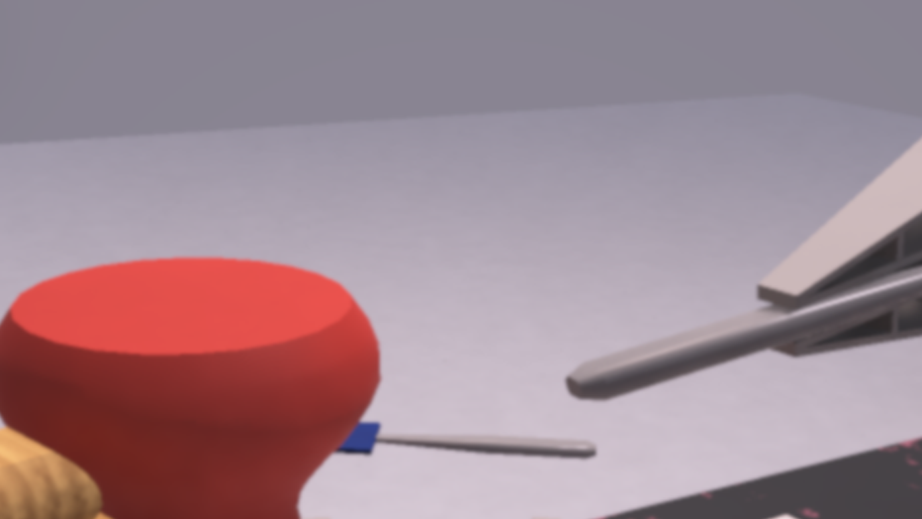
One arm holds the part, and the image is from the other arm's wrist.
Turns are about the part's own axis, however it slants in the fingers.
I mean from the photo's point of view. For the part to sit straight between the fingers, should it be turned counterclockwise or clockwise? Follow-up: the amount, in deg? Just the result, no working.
8° clockwise
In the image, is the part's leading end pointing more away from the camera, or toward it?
Toward
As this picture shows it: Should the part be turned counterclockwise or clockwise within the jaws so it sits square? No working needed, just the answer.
Clockwise
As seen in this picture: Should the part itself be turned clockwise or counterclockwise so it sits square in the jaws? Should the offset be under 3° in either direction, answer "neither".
Clockwise
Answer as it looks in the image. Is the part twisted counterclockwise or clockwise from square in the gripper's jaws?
Counterclockwise
